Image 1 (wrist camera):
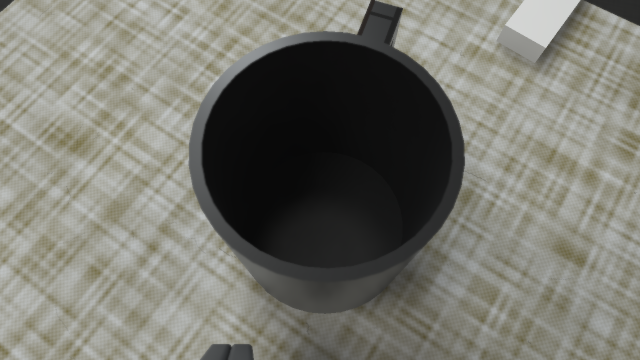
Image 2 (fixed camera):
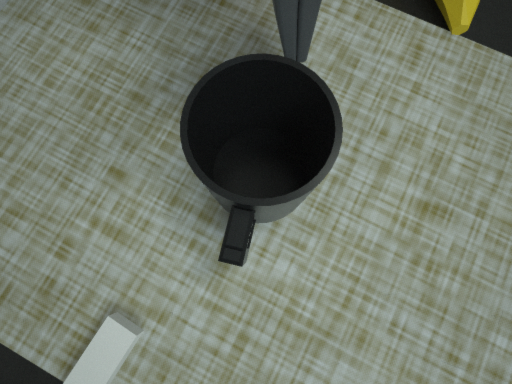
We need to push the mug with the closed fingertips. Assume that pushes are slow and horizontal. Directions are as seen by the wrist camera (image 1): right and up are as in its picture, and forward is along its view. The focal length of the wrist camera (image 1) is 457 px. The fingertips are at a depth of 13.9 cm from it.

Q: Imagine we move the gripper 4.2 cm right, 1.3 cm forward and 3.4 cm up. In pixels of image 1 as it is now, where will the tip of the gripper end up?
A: [364, 234]

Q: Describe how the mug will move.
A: It slides, and turns counterclockwise by about 25° (seen from above).

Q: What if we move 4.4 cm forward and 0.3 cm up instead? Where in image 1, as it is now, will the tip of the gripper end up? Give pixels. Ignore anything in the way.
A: [253, 302]

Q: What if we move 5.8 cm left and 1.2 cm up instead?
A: [42, 310]

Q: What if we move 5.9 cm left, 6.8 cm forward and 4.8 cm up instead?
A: [131, 187]

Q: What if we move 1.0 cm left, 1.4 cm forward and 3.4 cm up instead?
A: [209, 232]

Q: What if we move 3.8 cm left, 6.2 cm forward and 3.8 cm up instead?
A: [172, 210]

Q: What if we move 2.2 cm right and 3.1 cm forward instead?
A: [306, 319]
